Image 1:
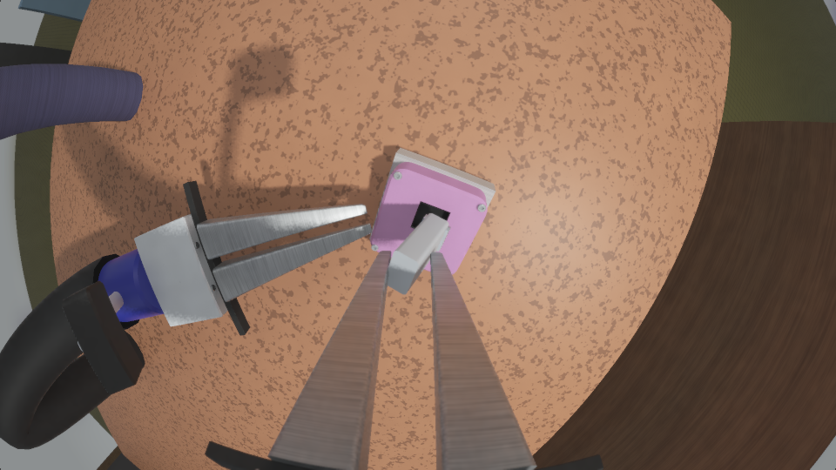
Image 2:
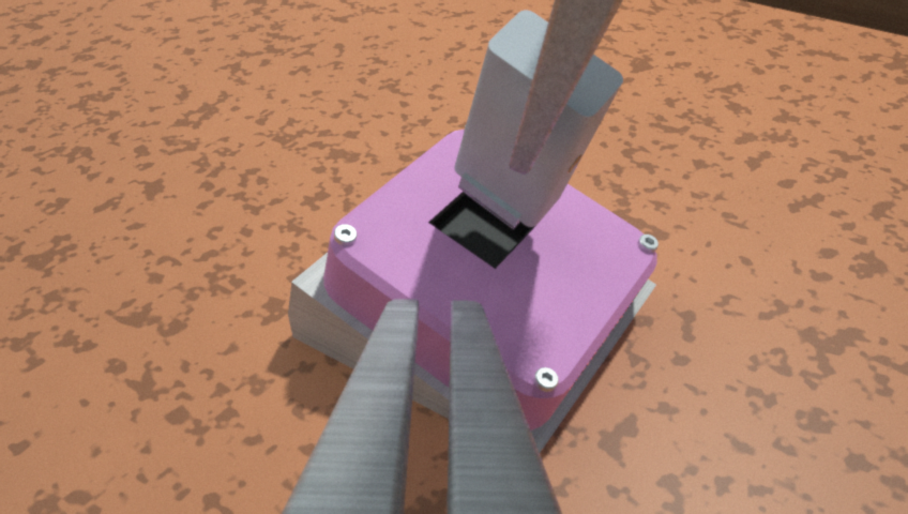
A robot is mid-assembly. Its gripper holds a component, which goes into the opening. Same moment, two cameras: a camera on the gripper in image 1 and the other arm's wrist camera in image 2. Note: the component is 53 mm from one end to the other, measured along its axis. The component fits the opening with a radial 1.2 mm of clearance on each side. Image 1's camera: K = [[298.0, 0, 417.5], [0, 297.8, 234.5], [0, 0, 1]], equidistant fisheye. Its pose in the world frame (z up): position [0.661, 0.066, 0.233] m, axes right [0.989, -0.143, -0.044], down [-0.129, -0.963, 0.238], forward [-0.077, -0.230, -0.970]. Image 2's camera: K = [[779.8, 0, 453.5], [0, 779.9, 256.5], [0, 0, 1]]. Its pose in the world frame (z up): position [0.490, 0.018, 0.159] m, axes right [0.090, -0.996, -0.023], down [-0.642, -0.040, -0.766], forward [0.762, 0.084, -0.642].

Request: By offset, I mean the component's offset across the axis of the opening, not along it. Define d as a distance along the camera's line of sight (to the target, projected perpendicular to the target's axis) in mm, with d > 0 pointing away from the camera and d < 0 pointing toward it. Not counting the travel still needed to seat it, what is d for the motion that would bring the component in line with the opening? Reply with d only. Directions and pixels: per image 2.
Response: -5.0
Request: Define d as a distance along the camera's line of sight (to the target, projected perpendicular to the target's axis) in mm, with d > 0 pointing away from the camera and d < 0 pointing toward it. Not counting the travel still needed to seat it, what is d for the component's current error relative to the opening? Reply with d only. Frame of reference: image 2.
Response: 5.0
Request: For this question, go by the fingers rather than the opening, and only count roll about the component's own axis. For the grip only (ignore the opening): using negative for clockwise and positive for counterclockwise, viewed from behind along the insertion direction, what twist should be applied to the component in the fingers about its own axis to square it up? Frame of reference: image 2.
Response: 17.7°
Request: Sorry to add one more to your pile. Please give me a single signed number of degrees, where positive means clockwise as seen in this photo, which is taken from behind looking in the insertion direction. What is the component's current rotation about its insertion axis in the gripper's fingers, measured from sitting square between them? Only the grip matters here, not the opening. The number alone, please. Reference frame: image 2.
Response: 17.7
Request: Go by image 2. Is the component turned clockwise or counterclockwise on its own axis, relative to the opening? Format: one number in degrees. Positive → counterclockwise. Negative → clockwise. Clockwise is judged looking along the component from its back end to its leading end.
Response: -0.2
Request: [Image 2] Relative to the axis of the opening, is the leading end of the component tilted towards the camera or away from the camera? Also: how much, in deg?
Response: 15.1° away
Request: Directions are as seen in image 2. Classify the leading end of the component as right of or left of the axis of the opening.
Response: Right
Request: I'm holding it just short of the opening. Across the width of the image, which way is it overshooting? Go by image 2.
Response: To the right.
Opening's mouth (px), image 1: (430, 220)
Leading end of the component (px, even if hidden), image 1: (436, 228)
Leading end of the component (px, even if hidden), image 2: (502, 193)
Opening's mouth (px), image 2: (483, 223)
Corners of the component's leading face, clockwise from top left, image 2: (497, 162), (537, 192), (508, 225), (467, 194)
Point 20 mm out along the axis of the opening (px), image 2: (504, 170)
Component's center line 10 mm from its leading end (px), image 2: (510, 173)
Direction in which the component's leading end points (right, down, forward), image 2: [-0.15, 0.43, 0.89]
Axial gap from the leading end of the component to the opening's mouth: 8.2 mm
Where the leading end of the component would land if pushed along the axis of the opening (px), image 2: (494, 213)
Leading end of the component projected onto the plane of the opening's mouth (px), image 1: (437, 222)
